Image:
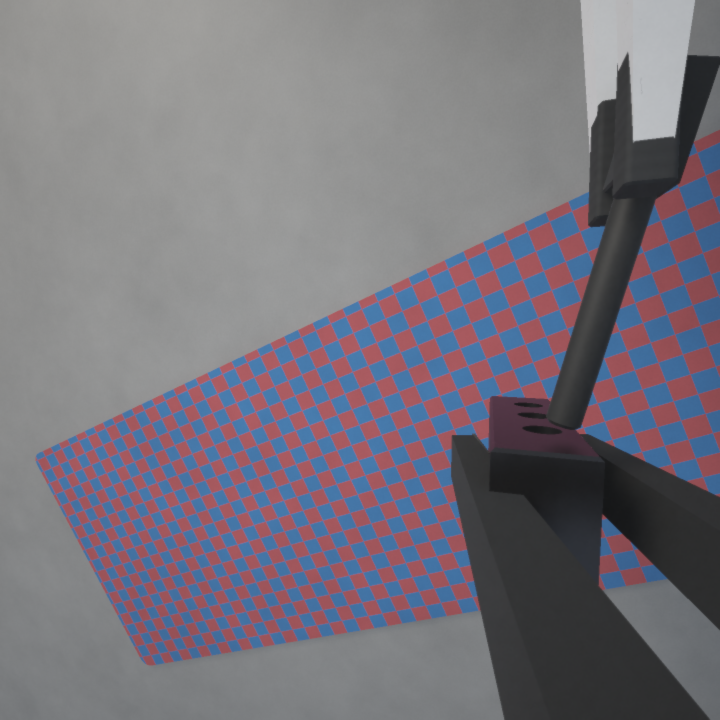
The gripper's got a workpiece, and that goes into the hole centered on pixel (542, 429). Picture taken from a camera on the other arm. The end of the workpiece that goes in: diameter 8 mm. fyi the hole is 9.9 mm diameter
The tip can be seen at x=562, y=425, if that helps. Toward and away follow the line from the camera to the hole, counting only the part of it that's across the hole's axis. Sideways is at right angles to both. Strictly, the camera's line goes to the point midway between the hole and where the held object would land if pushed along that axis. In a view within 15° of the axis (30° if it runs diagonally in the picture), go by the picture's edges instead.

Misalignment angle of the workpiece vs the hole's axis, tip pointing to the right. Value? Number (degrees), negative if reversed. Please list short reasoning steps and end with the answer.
Tip at x=562, y=425
50 mm back along its center line: x=628, y=216
If it were straight, that would be at x=571, y=217
The difference has a component of 57.4 px to the right
At about 5.02 px/mm, that's 57.4 / 5.02 = 11.4 mm
Its back end leans asin(11.4 / 50) = 13° that way, so its tip points to the left
Answer: -13
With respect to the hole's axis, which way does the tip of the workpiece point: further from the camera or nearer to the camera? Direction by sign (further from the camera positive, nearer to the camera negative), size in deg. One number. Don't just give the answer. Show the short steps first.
If it were straight, the workpiece would be seen about 79° from end-on
It's seen about 78° from end-on
Its back end leans 79 - 78 = 1° nearer to the camera, so its tip points further from the camera
Answer: 1
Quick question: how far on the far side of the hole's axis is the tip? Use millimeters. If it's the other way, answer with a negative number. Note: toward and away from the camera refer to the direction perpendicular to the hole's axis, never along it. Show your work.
Tip at x=562, y=425, hole at x=542, y=429
Gap along the axis ≈ 3.2 mm
Pushed straight in, it lands at x=561, y=438
Its miss has a component of 6.1 px nearer to the camera
Scale that way ≈ 0.85 px/mm
Offset = 6.1 / 0.85 = 7.2 mm
Answer: -7.2
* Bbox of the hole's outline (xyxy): [522, 425, 562, 434]
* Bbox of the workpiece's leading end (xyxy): [548, 420, 575, 430]
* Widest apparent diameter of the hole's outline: 41 px
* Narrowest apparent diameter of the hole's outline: 8 px
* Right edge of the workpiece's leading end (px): x=575, y=429
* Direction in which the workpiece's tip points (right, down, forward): [-0.21, 0.96, 0.18]
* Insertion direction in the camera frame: [-0.01, 1.00, 0.07]
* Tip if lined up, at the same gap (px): x=542, y=417
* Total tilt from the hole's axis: 13 degrees
